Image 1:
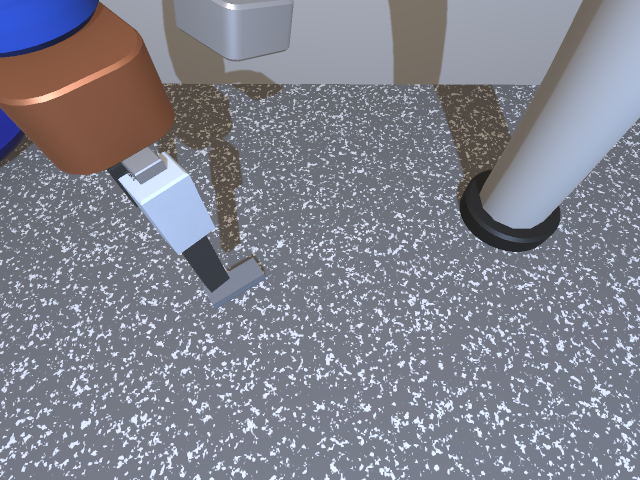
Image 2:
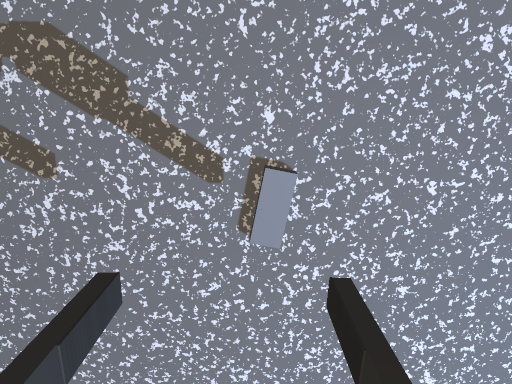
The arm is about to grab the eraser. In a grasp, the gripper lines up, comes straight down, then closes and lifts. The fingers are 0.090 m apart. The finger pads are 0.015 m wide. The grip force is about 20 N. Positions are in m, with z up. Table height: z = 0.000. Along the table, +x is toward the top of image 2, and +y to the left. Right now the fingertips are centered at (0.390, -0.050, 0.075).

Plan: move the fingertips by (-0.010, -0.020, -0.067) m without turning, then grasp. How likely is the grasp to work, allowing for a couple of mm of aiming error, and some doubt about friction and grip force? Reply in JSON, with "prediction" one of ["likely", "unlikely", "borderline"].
{"prediction": "likely"}
